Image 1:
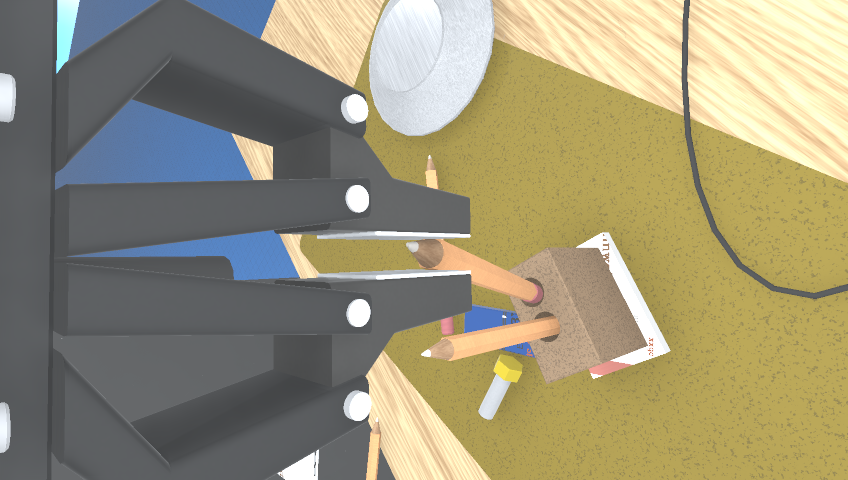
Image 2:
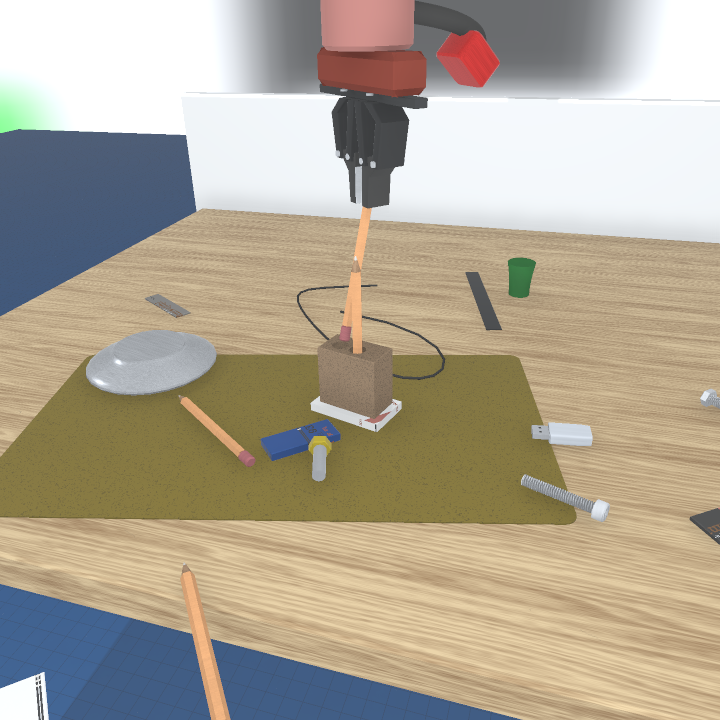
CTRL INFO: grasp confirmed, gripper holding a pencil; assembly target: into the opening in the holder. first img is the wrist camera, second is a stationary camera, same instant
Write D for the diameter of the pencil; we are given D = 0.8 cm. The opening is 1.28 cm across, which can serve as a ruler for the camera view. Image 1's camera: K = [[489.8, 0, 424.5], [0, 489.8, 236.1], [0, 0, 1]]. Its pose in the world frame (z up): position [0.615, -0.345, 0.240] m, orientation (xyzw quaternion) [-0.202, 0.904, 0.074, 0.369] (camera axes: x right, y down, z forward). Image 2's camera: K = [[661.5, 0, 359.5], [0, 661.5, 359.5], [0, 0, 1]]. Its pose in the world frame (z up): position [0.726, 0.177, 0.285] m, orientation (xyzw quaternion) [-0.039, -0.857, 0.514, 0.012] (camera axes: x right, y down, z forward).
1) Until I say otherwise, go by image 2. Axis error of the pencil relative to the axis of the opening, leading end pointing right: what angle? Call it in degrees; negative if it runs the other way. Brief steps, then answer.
Leading end at (344, 340)
50 mm back along its center line: (355, 276)
If it were straight, that would be at (342, 279)
The difference has a component of 13.6 px right
At about 1.34 px/mm, that's 13.6 / 1.34 = 10.1 mm
Its rear end leans asin(10.1 / 50) = 12° that way, so its leading end points left
Final answer: -12
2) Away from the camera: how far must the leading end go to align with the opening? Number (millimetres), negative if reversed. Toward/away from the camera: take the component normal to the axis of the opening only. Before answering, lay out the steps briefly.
Image 2: leading end at (344, 340), opening at (340, 345)
Image 1: leading end at (533, 293), opening at (531, 292)
Let g be the gap along the axis, d the offset away from image 2's camera, and s the offset to the right in image 2
s ≈ 3.0 mm
In image 2 it looks 3.3 mm out along the axis: 0.89 g + 0.45 d = 3.3
In image 1 it looks 0.8 mm across the axis (down is positive): -0.79 d + 0.61 s = 0.8
Solving: g = 3.0 mm, d = 1.3 mm
Final answer: -1.3
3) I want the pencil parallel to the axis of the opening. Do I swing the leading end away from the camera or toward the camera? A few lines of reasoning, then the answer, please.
If it were straight, the pencil would be seen about 64° from end-on
It's seen about 82° from end-on
Its rear end leans 82 - 64 = 18° away from the camera, so its leading end points toward the camera
Final answer: Away
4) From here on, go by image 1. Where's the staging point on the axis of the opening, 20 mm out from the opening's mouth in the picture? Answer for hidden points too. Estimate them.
(504, 295)
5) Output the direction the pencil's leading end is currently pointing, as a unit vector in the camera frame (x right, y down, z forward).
[0.42, 0.19, 0.89]
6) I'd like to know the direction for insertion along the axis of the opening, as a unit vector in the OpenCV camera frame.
[0.70, 0.02, 0.72]
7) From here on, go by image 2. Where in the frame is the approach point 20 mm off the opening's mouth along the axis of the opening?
(339, 321)
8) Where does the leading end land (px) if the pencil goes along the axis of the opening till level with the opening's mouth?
(344, 344)
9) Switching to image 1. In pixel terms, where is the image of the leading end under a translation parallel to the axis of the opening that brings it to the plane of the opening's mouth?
(537, 293)
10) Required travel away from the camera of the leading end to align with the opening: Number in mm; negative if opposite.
3.2
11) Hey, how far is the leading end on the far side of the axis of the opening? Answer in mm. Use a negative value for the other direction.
-3.2
